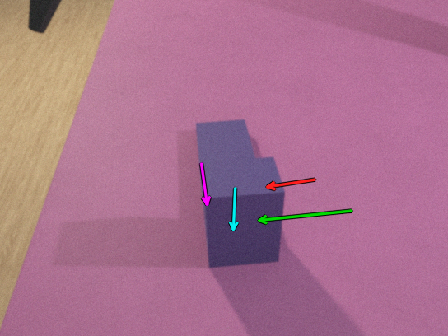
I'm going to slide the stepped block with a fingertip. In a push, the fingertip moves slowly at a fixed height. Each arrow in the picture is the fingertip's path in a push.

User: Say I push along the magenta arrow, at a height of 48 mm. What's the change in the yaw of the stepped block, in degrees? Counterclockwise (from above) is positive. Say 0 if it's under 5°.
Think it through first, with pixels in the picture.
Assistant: The push goes from (201, 163) to (207, 204).
In the picture, it goes mostly down.
The center of mass is at (234, 190). Projected to the push's height, it's at (234, 163).
The push's line passes left of the center of mass.
Pushing down, left of the center of mass, turns it counterclockwise.
Answer: 14
